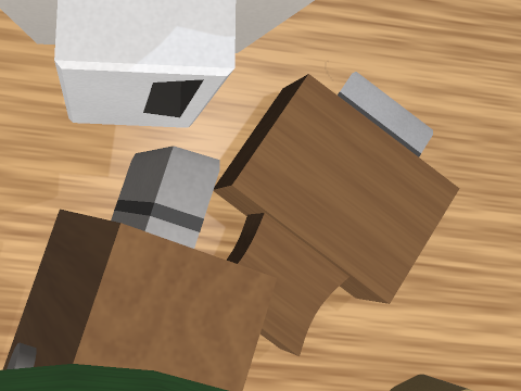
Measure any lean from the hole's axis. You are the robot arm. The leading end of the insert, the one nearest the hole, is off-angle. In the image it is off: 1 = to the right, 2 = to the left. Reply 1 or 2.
1
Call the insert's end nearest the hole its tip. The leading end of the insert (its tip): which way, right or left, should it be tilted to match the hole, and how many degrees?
Left, 17°
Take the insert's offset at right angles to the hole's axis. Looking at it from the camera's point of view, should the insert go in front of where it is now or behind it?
behind
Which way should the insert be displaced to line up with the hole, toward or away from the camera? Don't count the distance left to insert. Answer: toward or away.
away
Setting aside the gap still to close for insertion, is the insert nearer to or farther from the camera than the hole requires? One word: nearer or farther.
nearer
